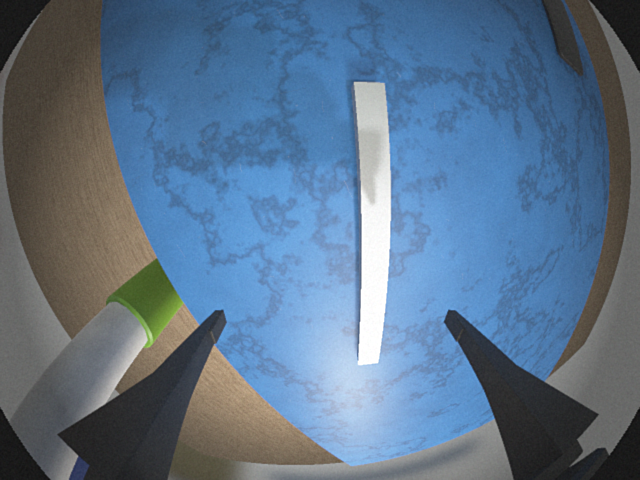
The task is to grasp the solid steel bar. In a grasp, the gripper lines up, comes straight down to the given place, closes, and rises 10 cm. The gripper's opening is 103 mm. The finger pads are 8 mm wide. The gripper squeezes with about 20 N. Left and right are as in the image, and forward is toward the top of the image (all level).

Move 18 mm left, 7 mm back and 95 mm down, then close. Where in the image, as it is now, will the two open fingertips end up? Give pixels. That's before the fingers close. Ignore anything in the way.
(248, 248) and (370, 251)

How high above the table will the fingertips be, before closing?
5 mm

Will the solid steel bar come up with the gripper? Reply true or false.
false

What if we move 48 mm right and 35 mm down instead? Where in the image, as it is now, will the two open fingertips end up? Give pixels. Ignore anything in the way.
(330, 279) and (480, 275)

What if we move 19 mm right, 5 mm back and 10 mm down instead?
(270, 313) and (463, 307)

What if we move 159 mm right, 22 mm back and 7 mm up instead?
(511, 335) and (576, 309)

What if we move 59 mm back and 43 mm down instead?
(262, 339) and (398, 339)
